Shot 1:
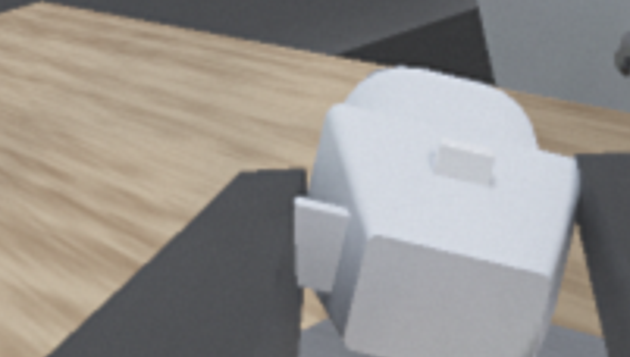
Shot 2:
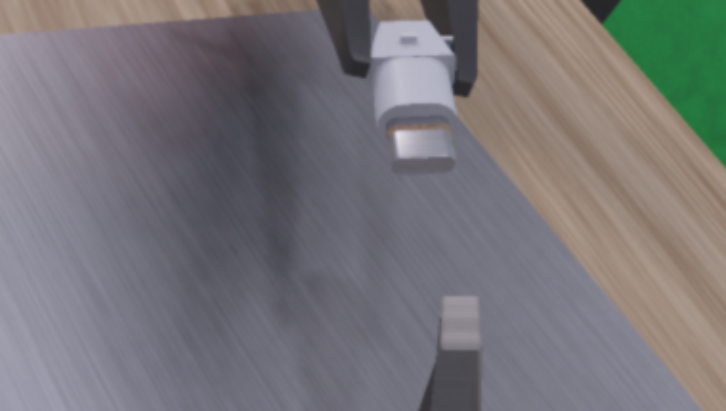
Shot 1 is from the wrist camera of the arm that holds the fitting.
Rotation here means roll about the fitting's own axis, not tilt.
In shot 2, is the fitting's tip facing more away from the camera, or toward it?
Toward

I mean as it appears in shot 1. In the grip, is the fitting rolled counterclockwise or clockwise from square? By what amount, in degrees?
Clockwise, 16°
